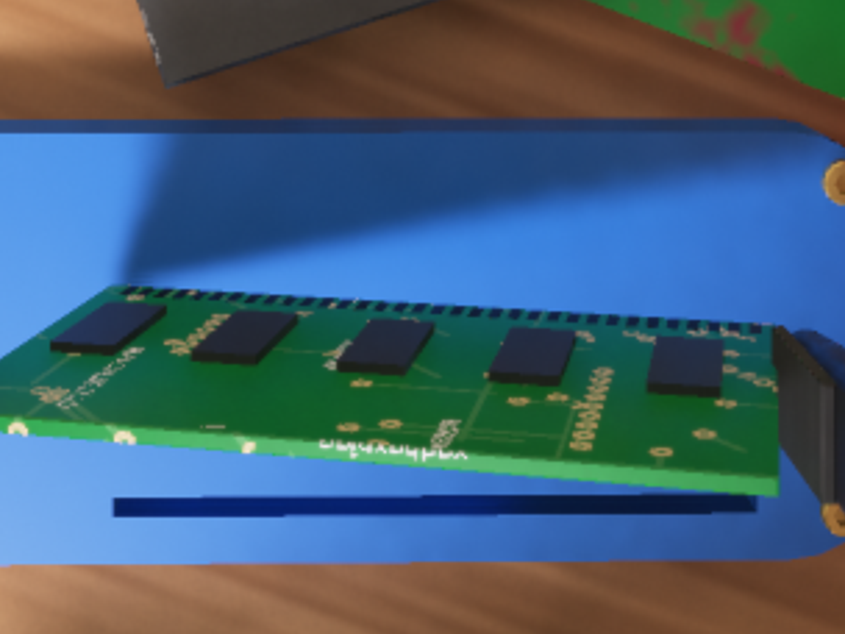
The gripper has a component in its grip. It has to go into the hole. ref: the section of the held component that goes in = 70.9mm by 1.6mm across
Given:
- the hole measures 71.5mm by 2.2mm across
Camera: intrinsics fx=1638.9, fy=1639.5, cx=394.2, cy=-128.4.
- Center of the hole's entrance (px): (435, 505)
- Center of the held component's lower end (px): (428, 310)
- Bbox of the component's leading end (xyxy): [124, 284, 760, 338]
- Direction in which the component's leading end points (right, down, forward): [0.22, -0.01, 0.98]
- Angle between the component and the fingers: 13°
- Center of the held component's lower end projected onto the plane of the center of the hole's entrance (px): (425, 287)
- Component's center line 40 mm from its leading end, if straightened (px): (446, 449)
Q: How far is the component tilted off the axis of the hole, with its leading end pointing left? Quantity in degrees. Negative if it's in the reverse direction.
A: -13
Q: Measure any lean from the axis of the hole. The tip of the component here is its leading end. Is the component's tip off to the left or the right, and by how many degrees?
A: The right, 13°
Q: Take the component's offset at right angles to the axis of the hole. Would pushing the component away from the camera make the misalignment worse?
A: No
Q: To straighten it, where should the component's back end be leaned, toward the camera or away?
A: It should be leaned away from the camera.
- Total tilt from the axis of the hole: 13°
